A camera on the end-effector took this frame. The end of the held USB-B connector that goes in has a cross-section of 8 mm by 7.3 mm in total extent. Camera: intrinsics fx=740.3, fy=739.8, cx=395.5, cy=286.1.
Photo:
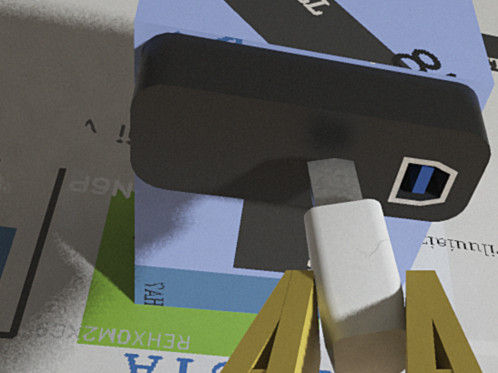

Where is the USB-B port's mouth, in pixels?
[423, 183]

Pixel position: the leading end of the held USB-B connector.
[331, 175]

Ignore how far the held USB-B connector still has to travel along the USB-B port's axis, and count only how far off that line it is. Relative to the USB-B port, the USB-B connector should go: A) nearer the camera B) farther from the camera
B

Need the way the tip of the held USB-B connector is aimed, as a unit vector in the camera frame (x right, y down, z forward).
[-0.20, -0.80, 0.56]

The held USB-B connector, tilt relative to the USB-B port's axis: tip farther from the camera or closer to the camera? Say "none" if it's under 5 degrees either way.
none

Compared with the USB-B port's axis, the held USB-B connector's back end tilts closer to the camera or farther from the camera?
Farther

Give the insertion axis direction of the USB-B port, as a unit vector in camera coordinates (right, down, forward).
[-0.09, -0.79, 0.60]

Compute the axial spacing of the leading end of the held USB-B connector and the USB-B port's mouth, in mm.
4.9 mm

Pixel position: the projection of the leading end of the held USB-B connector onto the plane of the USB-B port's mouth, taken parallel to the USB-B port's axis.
[330, 154]

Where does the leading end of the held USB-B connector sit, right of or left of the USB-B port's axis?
Left

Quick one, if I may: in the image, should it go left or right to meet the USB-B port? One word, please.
right

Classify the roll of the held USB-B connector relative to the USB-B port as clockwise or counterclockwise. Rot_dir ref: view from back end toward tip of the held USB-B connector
Counterclockwise

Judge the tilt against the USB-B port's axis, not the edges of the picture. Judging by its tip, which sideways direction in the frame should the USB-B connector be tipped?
Right

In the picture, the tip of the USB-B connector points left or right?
left
